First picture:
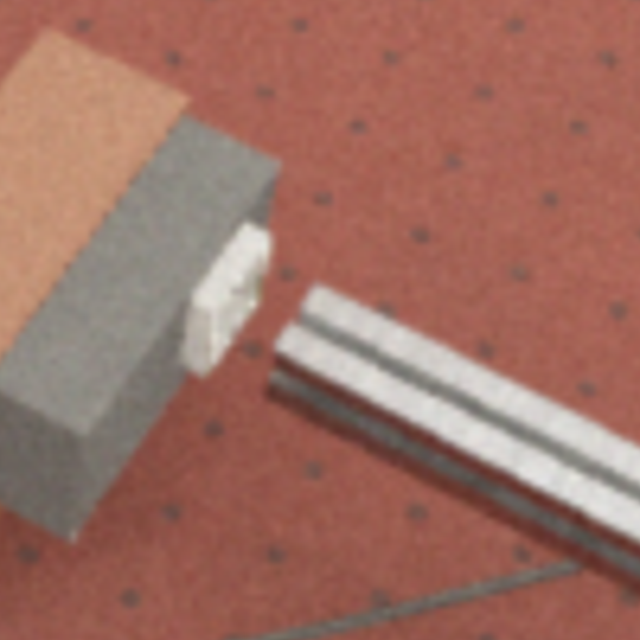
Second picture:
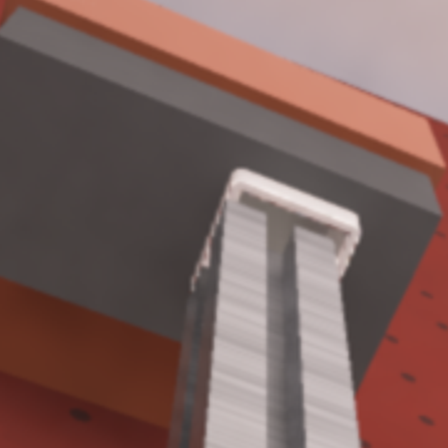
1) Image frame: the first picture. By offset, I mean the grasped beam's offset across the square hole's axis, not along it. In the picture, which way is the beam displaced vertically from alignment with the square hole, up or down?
Down
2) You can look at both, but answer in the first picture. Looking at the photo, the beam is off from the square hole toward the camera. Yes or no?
Yes
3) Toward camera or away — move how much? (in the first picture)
5.0 mm away from the camera.
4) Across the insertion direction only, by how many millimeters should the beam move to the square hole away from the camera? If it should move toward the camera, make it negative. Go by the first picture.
+5.0 mm
